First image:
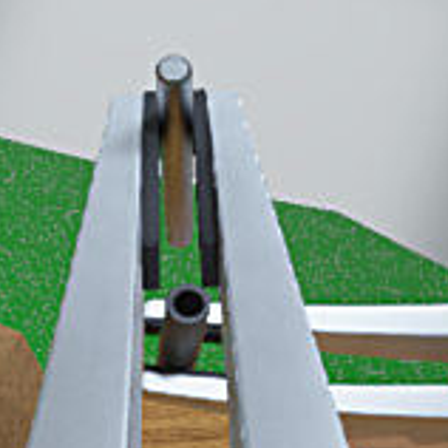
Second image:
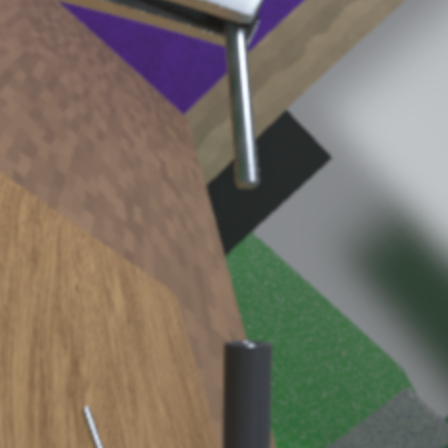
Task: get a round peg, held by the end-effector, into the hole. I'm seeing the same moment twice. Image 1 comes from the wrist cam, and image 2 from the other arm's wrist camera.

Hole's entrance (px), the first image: [188, 303]
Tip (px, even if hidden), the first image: [179, 237]
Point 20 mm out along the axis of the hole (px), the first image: [197, 260]
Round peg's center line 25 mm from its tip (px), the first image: [177, 173]
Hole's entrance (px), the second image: [248, 342]
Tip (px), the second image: [247, 187]
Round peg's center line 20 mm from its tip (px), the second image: [240, 92]
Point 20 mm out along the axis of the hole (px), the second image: [249, 235]
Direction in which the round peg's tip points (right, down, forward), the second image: [0.08, 0.99, -0.12]
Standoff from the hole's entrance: 30 mm
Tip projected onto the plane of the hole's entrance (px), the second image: [245, 340]
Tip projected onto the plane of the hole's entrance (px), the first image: [168, 304]
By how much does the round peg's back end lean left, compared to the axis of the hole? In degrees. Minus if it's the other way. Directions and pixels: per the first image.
4
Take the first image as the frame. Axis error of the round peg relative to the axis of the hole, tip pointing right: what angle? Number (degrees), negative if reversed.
4
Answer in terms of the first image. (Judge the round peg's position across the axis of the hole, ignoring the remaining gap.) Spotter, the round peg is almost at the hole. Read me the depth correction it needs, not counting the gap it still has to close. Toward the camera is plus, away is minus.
-1 mm
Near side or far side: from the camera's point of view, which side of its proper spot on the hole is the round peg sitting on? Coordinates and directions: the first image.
Near side
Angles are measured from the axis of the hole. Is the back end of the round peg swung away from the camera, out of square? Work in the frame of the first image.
No
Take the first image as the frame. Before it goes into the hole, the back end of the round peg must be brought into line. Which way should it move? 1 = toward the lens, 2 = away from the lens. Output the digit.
2
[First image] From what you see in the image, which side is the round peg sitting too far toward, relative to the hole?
The left
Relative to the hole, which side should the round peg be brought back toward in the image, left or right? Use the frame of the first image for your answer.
Right
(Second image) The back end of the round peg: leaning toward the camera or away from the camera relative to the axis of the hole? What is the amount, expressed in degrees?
4 deg away
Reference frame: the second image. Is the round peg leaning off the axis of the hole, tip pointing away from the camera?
No
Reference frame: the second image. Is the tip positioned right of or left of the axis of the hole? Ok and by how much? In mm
1 mm left
